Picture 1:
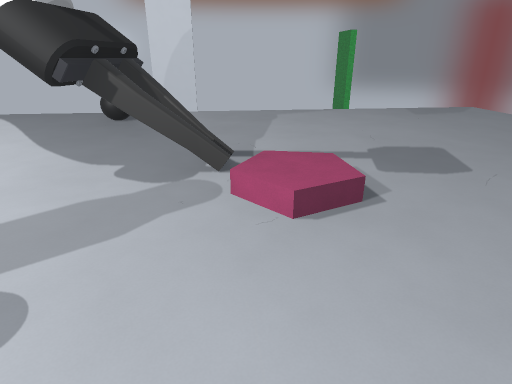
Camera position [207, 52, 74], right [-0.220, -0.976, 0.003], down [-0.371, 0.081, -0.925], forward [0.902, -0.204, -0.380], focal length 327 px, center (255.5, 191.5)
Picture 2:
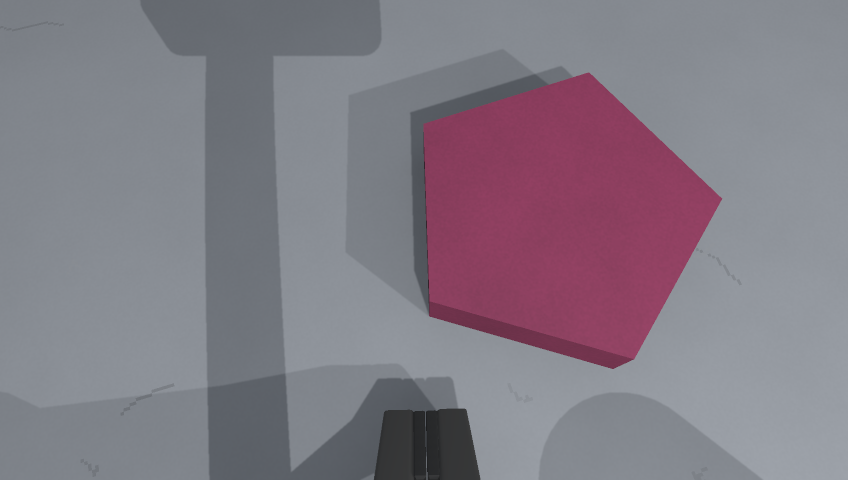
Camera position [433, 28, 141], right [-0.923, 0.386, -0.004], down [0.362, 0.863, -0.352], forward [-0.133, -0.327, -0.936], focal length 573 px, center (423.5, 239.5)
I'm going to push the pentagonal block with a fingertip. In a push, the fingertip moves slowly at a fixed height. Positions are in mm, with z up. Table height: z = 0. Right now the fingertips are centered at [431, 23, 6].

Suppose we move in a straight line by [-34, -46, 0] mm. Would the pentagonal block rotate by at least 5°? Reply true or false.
true

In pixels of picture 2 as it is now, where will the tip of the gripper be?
[480, 202]

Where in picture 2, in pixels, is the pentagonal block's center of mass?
[552, 215]

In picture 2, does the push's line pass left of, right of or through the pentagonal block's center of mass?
Left of it

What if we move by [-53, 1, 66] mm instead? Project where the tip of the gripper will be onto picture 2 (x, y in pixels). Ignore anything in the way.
[807, 245]
